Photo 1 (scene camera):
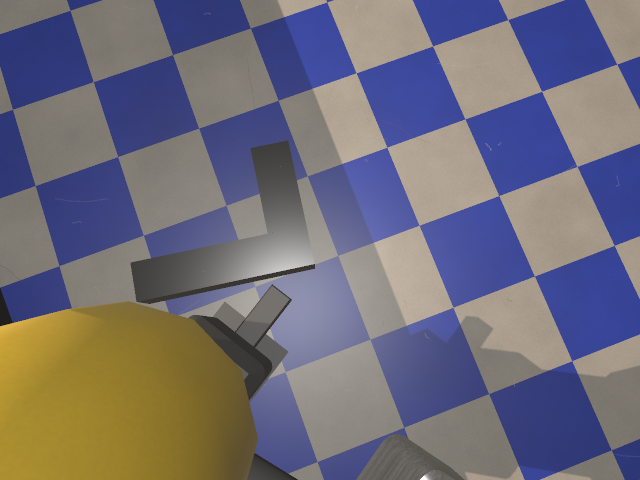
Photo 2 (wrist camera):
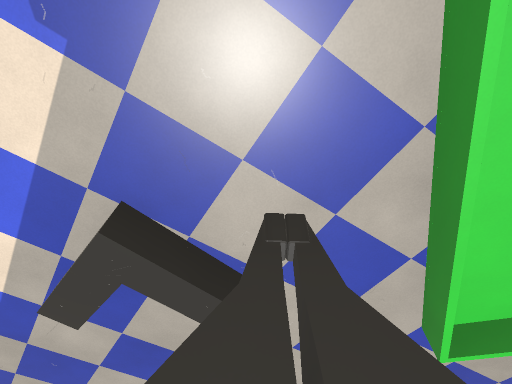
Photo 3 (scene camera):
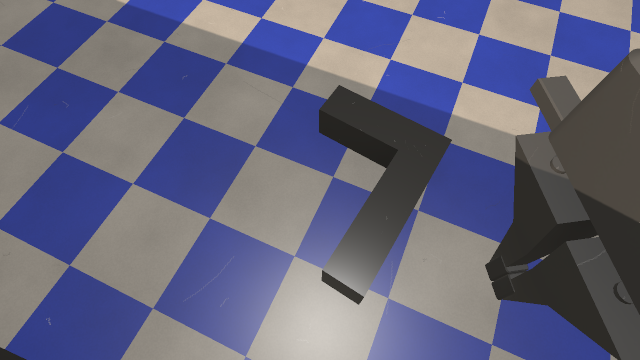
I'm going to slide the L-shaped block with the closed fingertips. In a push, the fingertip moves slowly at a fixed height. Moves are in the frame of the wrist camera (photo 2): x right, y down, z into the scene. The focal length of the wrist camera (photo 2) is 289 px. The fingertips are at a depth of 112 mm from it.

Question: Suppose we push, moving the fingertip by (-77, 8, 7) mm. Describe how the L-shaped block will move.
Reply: It slides, and turns counterclockwise by about 20° (seen from above).

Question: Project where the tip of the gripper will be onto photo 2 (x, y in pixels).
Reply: (95, 239)

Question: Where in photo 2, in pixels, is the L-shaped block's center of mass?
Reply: (155, 280)
